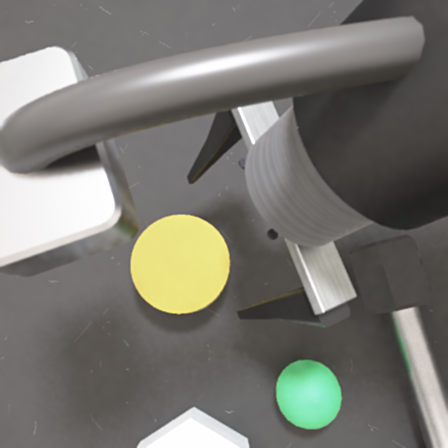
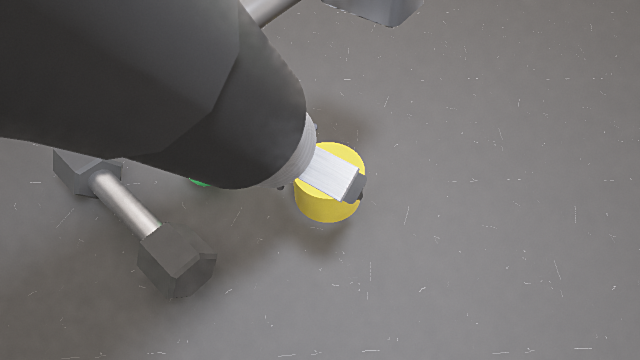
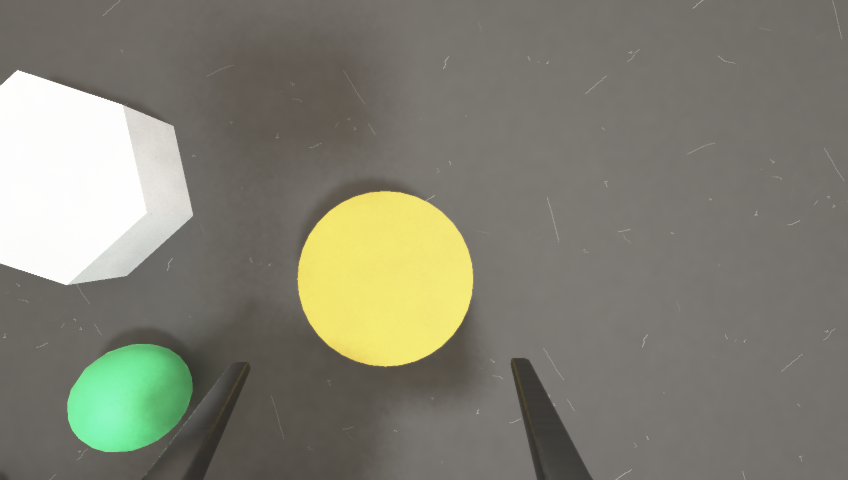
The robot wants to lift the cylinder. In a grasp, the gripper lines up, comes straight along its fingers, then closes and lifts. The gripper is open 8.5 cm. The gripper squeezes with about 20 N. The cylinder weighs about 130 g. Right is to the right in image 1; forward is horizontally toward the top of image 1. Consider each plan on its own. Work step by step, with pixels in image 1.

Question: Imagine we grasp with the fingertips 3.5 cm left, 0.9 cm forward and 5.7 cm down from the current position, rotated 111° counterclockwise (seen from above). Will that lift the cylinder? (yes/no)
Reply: Open fingertips: (126, 281) and (212, 210)
Their height above the table: 0.5 cm
Way in: clear.
The fingers overlap it by 2.8 cm from their tips.
They meet a corner or a slope.
That's too steep for friction to hold.
Answer: no

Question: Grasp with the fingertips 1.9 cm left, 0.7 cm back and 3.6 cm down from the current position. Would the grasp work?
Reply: Open fingertips: (168, 208) and (208, 320)
Their height above the table: 2.7 cm
Way in: clear.
The fingers overlap it by 1.7 cm from their tips.
Width at the pads: 6.5 cm
Once gripped, the pads press on it about 5° from head-on.
Weight: about 130 g
Center of mass: (183, 266)
The pads can hold that.
Answer: Yes

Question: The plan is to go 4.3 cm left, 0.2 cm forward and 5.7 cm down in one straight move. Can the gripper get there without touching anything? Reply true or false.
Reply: Path of the gripper's tip: (214, 244) to (158, 254)
Height above the table: 6.2 cm to 0.5 cm
After 4.0 cm, a finger hits the cylinder at (199, 309).
Answer: false

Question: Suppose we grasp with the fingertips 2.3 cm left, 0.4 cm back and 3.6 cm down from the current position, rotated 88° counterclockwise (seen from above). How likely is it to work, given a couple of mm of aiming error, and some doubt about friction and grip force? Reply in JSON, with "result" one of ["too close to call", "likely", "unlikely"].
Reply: Open fingertips: (124, 277) and (238, 240)
Their height above the table: 2.6 cm
Way in: clear.
The fingers overlap it by 1.8 cm from their tips.
Width at the pads: 6.5 cm
Once gripped, the pads press on it about 5° from head-on.
Weight: about 130 g
Center of mass: (183, 266)
The pads can hold that.
Answer: {"result": "likely"}

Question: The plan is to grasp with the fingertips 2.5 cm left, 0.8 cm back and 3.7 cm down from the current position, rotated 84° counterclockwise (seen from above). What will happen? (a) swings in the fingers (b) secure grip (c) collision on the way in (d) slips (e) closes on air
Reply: Open fingertips: (121, 279) and (237, 250)
Their height above the table: 2.6 cm
Way in: clear.
The fingers overlap it by 1.9 cm from their tips.
Width at the pads: 6.5 cm
Once gripped, the pads press on it head-on.
Weight: about 130 g
Center of mass: (183, 266)
The pads can hold that.
Answer: b
